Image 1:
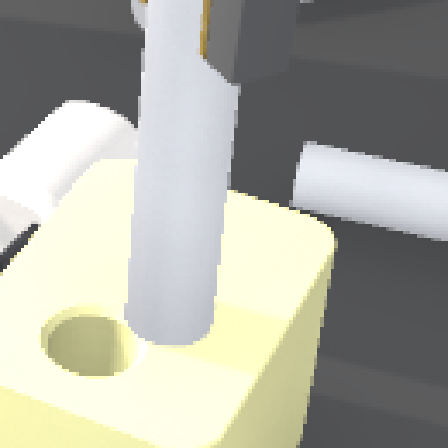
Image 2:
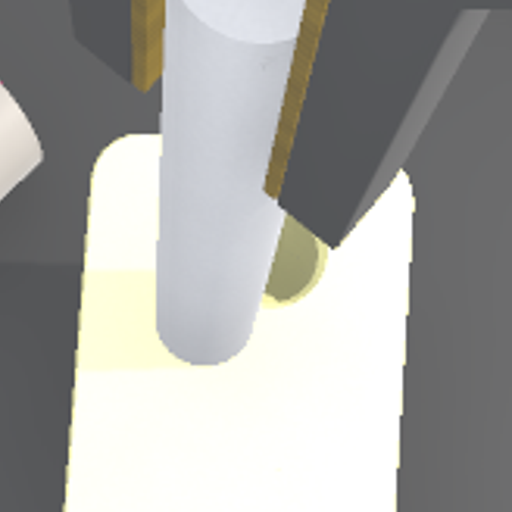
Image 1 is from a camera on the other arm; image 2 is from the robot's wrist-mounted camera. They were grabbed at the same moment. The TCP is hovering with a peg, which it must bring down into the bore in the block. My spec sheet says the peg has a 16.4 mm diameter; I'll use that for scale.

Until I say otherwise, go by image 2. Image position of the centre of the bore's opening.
[268, 250]
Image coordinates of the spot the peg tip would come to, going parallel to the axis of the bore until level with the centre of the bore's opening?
[204, 317]
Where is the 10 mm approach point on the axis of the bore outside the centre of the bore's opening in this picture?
[274, 221]
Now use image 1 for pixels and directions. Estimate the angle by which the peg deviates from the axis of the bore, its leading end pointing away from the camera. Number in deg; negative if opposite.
-1.0
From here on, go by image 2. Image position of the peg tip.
[204, 317]
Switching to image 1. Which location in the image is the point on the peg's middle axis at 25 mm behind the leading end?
[178, 208]
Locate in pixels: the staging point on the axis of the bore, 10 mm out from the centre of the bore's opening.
[97, 297]
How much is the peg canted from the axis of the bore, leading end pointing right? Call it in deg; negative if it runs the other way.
0.8
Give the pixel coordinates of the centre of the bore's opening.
[93, 340]
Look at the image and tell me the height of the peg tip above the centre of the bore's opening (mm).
0.3
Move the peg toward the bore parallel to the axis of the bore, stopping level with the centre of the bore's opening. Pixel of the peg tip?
[168, 318]
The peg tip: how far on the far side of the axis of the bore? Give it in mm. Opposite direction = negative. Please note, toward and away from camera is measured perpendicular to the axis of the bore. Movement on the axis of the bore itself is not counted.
8.0
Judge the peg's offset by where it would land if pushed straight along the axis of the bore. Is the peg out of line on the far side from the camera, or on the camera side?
On the far side from the camera, 8.0 mm.
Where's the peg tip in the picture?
[168, 317]
